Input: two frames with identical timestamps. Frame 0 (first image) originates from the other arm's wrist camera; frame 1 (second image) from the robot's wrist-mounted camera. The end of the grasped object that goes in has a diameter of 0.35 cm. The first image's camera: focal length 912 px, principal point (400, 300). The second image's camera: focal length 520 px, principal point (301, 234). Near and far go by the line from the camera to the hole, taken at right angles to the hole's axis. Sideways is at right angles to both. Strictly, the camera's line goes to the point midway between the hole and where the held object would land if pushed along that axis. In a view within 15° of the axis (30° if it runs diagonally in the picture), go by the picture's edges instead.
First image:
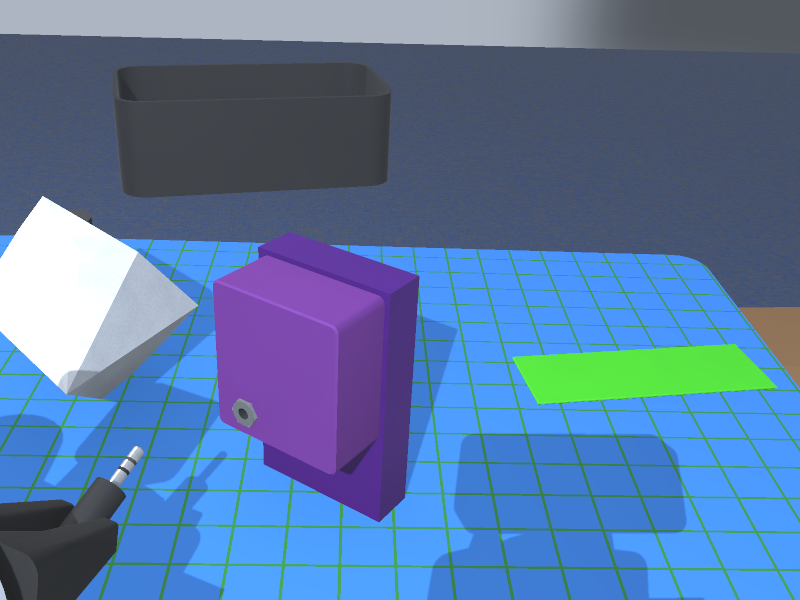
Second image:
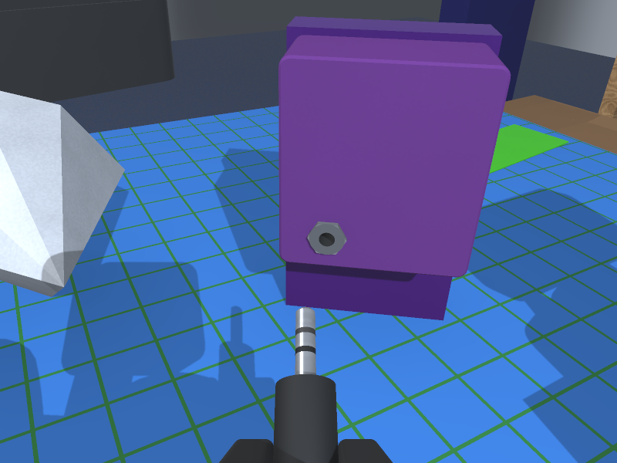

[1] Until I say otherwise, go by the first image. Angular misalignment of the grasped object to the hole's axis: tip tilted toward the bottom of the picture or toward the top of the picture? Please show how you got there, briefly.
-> Tip at (140, 448)
20 mm back along its center line: (98, 505)
If it were straight, that would be at (84, 483)
The difference has a component of 25.4 px toward the bottom of the picture
At about 3.6 px/mm, that's 25.4 / 3.6 = 7.1 mm
Its rear end leans asin(7.1 / 20) = 21° that way, so its tip points toward the top of the picture
Answer: Up

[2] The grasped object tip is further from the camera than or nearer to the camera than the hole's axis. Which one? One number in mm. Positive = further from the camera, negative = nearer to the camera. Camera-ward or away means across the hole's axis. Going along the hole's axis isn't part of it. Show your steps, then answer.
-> The first image: tip at (140, 448), hole at (243, 413)
The second image: tip at (305, 310), hole at (326, 239)
Let g be the gap along the axis, d the offset away from the first image's camera, and s the offset downward in the first image
s ≈ -8.4 mm
In the first image it looks 30.1 mm out along the axis: 0.81 g + 0.59 d + 0.01 s = 30.1
In the second image it looks -1.6 mm across the axis (right is positive): -0.64 d + 0.77 s = -1.6
Solving: g = 42.8 mm, d = -7.6 mm
Answer: -7.6
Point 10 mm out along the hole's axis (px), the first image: (222, 427)
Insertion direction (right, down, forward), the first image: [0.56, -0.36, 0.75]
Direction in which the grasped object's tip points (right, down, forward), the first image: [0.43, -0.70, 0.57]
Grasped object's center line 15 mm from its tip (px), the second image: (305, 391)
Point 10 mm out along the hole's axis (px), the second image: (323, 260)
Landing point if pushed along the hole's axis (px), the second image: (326, 201)
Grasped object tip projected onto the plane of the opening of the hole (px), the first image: (241, 385)
